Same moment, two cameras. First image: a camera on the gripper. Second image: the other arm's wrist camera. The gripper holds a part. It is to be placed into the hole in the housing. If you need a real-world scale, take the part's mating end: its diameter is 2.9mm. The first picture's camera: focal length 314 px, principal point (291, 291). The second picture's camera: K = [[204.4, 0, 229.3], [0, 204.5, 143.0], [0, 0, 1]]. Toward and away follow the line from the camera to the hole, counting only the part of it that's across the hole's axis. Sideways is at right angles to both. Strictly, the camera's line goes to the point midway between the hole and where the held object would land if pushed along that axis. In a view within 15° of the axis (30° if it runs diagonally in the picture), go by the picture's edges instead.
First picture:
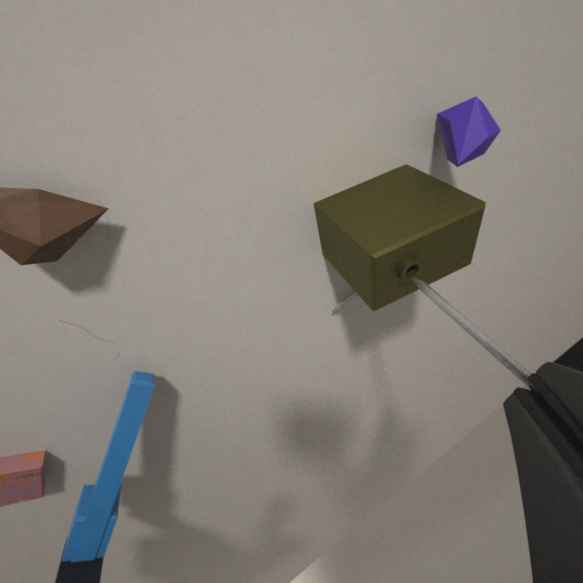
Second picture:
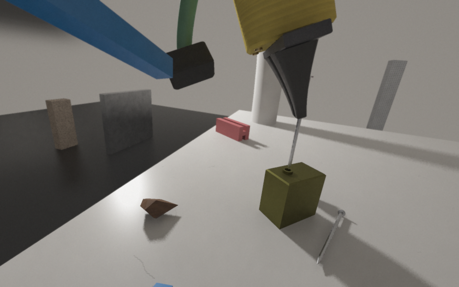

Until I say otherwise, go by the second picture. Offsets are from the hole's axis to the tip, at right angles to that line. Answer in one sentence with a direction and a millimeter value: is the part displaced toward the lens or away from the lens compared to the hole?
It is displaced 1.5 mm toward the lens.
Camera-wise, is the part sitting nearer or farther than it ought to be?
nearer
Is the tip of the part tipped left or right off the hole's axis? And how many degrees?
0 degrees
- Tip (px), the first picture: (412, 277)
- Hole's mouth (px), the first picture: (412, 271)
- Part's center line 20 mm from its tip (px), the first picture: (456, 315)
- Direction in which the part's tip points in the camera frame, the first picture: [-0.38, -0.60, 0.70]
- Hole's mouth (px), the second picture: (287, 169)
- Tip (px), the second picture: (288, 169)
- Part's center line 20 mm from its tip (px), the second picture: (293, 147)
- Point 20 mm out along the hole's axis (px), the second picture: (292, 147)
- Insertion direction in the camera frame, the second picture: [-0.09, 0.94, 0.34]
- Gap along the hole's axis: 1.3 mm
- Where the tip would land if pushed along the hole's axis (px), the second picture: (288, 170)
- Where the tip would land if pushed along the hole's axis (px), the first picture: (409, 275)
